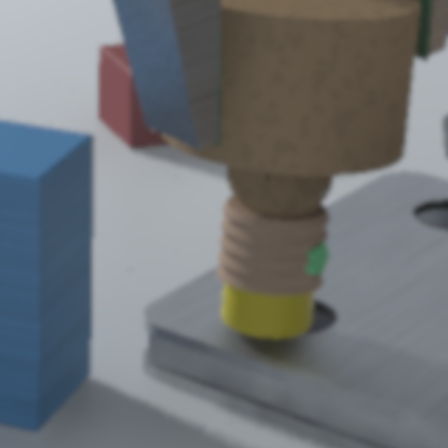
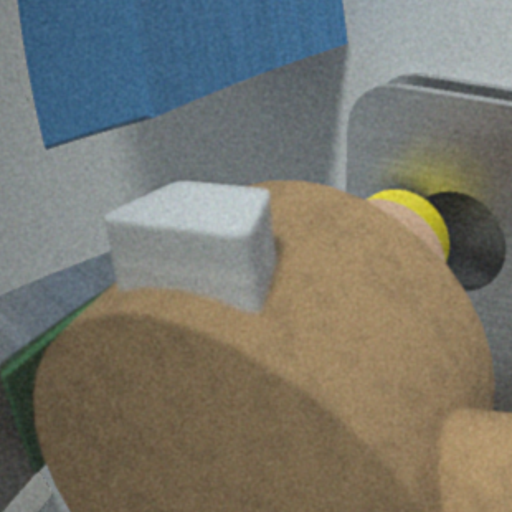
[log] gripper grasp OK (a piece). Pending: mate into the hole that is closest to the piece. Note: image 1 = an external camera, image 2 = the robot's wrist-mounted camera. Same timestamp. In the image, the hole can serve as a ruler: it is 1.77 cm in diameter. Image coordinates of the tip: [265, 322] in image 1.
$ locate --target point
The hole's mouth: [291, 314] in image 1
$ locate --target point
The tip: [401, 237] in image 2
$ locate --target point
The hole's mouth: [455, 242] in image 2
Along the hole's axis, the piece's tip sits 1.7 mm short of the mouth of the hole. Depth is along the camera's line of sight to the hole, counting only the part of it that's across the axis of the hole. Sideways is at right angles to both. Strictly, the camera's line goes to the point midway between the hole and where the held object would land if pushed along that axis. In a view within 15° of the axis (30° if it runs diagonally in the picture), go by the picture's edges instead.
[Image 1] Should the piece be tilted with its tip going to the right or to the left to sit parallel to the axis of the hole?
Right
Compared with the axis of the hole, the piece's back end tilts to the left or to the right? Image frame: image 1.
Right
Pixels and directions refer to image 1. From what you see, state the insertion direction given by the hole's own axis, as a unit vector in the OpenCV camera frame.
[-0.01, 0.94, 0.35]
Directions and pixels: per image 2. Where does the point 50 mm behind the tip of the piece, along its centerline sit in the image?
[271, 439]
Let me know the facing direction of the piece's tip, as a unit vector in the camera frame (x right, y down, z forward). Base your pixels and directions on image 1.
[-0.06, 0.96, 0.26]
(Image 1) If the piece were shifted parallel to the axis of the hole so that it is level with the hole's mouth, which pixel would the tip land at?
[265, 330]
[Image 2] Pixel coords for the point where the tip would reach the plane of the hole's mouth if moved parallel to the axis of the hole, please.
[405, 233]
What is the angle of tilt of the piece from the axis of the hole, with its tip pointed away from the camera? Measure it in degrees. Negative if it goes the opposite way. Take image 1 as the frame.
-6
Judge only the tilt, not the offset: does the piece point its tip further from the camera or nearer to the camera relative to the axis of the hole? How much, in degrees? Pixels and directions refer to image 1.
Nearer, 6°
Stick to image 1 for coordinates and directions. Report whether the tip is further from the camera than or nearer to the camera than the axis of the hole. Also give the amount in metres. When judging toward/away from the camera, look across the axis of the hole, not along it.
Nearer, 0.0076 m
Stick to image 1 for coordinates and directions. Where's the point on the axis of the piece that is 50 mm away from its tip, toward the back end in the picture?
[289, 64]
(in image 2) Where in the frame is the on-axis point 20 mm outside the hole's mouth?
[408, 303]
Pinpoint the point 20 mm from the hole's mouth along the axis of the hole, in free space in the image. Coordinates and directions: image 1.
[296, 218]
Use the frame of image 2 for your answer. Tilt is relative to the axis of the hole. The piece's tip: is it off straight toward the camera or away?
Away, by 4°.
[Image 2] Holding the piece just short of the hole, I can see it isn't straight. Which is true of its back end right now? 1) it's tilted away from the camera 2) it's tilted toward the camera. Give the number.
2
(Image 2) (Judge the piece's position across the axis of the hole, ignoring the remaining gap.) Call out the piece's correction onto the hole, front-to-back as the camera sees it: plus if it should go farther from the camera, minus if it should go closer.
-5.4 mm
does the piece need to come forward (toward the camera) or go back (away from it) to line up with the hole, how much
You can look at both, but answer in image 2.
forward, 5.4 mm
